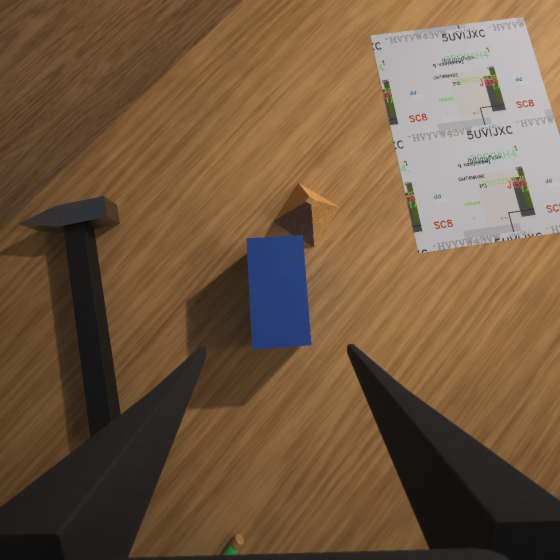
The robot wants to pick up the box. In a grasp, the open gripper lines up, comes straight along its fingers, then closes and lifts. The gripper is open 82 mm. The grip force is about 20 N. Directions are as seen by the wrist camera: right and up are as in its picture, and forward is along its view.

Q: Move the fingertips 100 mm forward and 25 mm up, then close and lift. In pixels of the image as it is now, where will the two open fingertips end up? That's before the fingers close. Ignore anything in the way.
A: (235, 296) and (321, 295)

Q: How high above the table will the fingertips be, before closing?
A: 53 mm

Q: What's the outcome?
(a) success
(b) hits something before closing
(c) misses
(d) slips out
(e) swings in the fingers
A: c
